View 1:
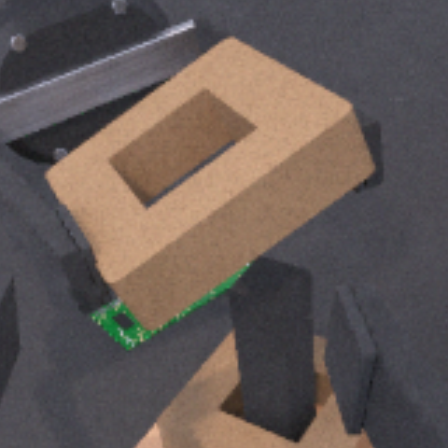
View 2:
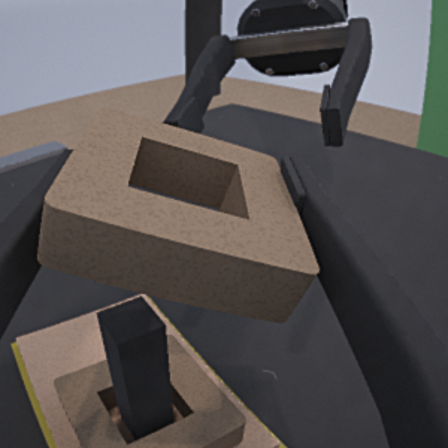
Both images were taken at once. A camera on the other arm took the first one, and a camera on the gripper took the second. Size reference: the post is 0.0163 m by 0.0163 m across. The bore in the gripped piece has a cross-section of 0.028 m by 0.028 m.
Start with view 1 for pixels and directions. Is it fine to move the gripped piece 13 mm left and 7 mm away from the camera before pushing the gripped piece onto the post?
No. That move goes the wrong way. Tilt the gripped piece's top 19° right and 4° away from the camera, pivoting on its leading end. Twist it 32° counterclockwise, as seen from its top. Move the gripped piece 13 mm right and 7 mm away from the camera. Then push it straight on.
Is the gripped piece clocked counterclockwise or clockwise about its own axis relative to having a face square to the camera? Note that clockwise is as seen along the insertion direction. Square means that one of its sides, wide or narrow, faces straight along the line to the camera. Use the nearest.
counterclockwise
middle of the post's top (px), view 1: (269, 280)
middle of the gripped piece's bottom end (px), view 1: (208, 196)
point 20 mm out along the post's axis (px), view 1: (264, 218)
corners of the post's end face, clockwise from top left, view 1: (258, 255), (311, 270), (281, 307), (227, 289)
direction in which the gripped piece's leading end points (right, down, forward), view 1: [0.47, 0.60, 0.64]
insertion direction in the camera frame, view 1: [0.16, 0.72, 0.67]
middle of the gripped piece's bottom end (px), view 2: (172, 223)
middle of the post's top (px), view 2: (130, 318)
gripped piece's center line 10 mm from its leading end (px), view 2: (183, 192)
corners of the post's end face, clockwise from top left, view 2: (96, 312), (141, 295), (166, 324), (116, 344)
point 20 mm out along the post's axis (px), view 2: (122, 267)
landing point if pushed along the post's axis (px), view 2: (177, 315)
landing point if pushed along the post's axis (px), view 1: (223, 303)
